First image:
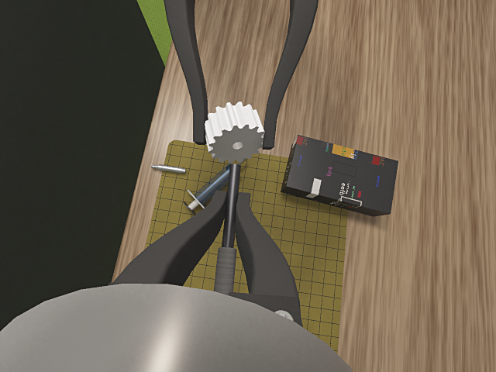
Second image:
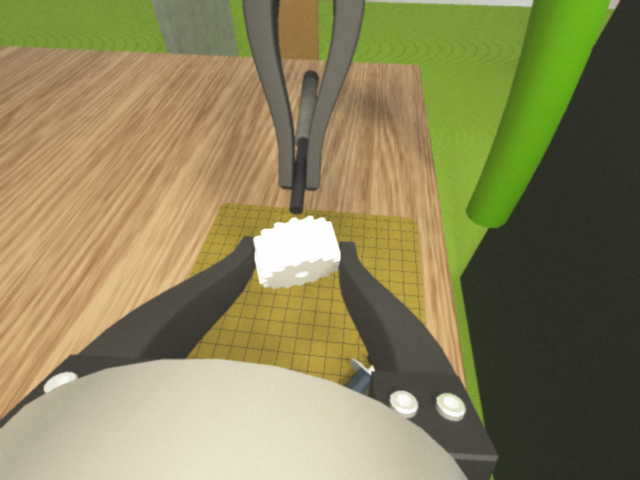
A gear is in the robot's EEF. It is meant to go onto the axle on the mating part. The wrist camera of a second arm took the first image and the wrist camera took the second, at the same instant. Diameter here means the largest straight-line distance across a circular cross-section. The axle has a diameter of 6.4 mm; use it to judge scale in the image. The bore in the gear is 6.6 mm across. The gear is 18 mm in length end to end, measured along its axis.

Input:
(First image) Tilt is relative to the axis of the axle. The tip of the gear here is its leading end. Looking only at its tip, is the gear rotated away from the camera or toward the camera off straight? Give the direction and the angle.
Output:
Toward the camera, 14°
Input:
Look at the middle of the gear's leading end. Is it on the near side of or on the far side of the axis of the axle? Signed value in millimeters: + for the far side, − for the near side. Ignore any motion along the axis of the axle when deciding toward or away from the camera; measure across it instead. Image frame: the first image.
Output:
+1.3
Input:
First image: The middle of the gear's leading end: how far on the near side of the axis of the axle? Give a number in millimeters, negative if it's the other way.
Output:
-1.3
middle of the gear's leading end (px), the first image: [237, 145]
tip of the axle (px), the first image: [235, 165]
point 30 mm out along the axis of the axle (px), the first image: [239, 120]
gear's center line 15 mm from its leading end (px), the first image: [232, 127]
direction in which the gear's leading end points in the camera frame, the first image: [0.24, 0.85, -0.47]
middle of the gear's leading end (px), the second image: [292, 236]
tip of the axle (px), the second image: [296, 210]
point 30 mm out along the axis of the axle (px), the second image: [289, 268]
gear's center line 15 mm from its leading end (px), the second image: [301, 268]
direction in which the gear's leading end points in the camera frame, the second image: [-0.26, -0.90, 0.35]
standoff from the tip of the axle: 13.6 mm
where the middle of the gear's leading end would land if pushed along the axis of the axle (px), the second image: [295, 212]
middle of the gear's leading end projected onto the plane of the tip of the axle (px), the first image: [235, 166]
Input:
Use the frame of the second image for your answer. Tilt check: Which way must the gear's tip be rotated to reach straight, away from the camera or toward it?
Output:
The tip must be rotated 10° away from the camera.
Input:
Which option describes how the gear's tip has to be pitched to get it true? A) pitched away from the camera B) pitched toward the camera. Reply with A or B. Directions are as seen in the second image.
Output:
A
